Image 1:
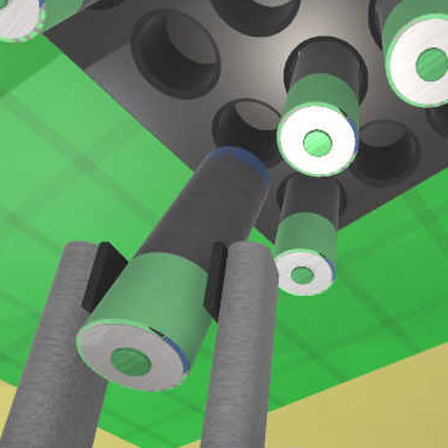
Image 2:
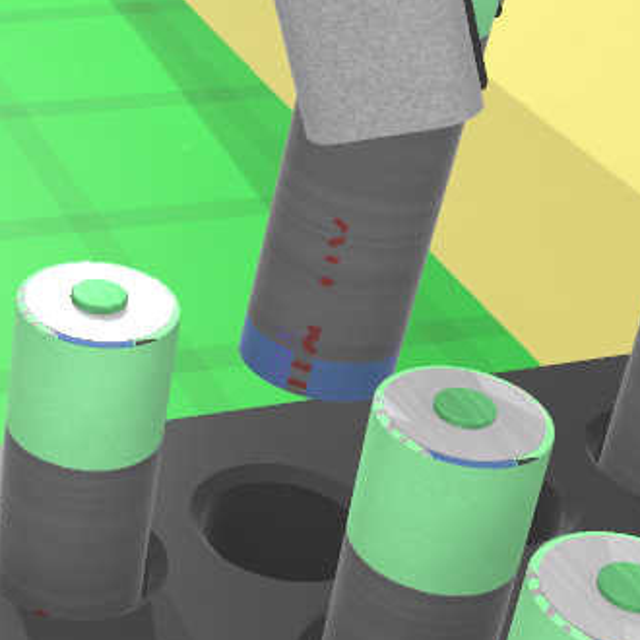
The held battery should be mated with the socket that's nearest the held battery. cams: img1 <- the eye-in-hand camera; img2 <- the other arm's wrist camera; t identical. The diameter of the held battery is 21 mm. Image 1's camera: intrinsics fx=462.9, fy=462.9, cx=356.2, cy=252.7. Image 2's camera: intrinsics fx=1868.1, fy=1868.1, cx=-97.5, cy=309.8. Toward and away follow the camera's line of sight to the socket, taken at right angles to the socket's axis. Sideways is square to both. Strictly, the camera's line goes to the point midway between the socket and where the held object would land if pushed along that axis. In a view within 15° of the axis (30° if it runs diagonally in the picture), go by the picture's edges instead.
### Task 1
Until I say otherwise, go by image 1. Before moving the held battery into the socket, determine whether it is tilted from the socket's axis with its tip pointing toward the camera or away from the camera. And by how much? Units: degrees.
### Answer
1 deg away
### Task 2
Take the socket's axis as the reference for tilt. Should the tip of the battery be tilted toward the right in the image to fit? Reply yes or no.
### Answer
no
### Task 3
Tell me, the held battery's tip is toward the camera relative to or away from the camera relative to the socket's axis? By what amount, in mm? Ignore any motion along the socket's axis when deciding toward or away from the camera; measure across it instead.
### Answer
0 mm
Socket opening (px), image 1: [251, 136]
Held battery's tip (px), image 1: [236, 177]
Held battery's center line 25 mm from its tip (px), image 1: [209, 223]
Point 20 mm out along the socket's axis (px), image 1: [240, 165]
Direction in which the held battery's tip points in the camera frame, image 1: [0.07, -0.61, 0.79]
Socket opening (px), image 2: [284, 520]
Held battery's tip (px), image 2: [314, 363]
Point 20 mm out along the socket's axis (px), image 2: [306, 406]
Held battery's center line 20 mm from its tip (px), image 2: [348, 232]
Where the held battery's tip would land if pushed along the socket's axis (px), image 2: [284, 519]
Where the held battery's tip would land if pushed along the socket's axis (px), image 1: [251, 136]
